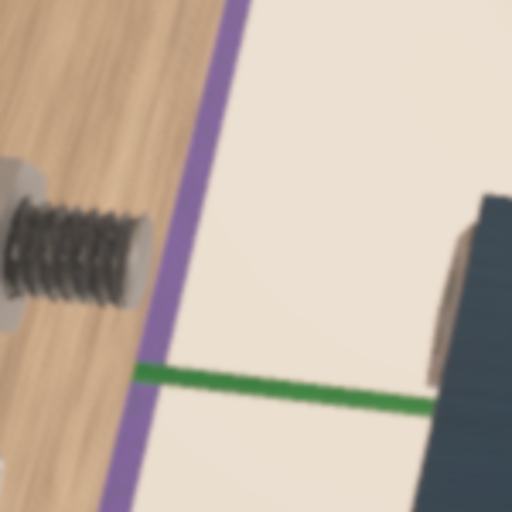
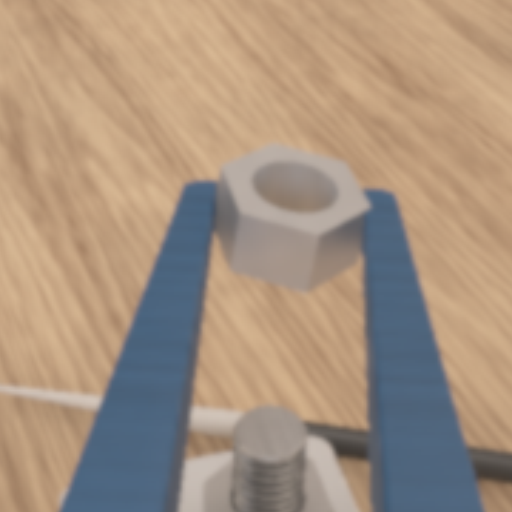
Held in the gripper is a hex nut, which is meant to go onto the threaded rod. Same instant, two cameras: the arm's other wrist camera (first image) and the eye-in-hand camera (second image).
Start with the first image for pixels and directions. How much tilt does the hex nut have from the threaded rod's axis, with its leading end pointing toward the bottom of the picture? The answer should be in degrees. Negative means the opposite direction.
-6
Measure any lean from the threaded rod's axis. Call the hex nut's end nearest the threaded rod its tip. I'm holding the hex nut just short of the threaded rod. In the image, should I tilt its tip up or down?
Down
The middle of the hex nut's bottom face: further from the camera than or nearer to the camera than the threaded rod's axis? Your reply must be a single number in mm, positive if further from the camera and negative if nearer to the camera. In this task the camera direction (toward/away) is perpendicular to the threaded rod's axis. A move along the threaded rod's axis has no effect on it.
1
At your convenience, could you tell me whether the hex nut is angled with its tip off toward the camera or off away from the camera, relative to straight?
Toward
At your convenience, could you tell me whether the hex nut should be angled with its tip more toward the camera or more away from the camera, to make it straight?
Away
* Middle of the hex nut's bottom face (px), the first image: (446, 305)
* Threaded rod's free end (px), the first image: (142, 262)
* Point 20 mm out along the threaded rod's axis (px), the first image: (311, 283)
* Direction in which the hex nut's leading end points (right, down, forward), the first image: [-0.97, -0.24, -0.09]
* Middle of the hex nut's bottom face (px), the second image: (283, 244)
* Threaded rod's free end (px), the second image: (270, 430)
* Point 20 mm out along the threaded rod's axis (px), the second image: (274, 332)
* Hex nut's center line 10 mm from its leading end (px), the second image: (295, 187)
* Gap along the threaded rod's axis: 36 mm
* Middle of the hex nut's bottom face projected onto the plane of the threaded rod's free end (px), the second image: (275, 430)
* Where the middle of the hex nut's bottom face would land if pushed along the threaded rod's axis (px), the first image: (143, 267)
